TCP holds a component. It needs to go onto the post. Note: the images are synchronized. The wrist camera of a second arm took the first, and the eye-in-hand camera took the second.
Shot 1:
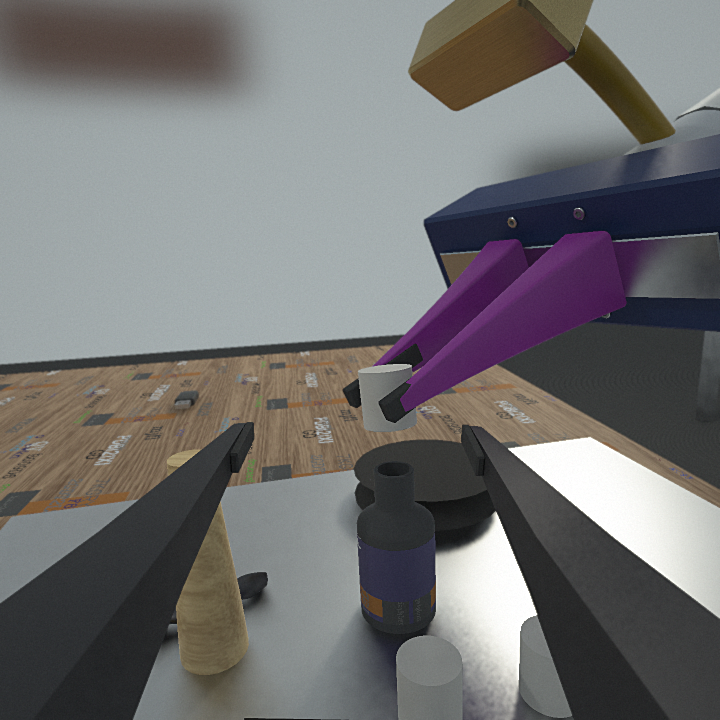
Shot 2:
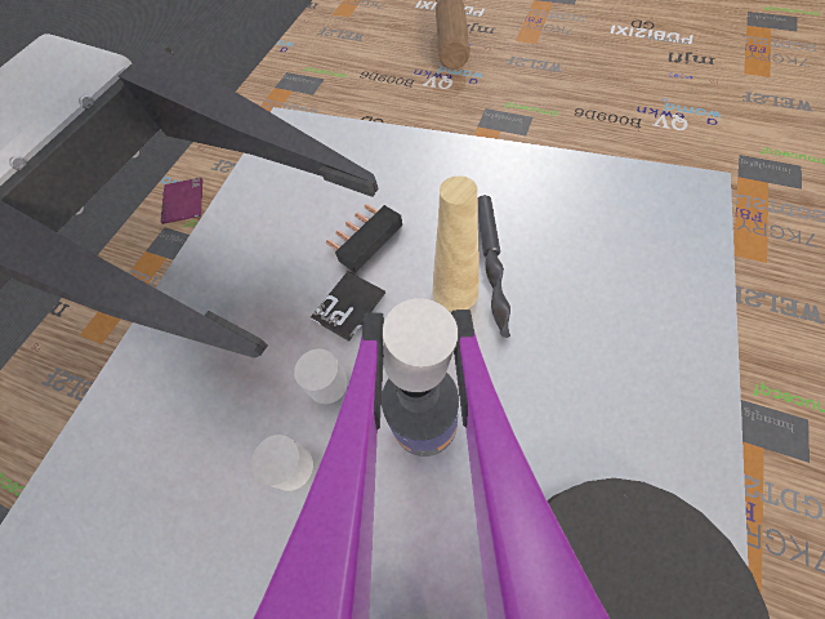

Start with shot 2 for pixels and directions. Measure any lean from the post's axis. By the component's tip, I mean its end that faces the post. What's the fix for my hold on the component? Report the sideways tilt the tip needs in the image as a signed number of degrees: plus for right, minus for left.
7°
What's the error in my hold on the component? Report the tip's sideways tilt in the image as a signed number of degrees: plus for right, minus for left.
-7°
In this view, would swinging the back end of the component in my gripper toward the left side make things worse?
No
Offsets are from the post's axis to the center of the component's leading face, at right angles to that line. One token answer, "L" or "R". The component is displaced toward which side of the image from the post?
R
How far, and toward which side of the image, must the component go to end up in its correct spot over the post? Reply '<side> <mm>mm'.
left 1mm
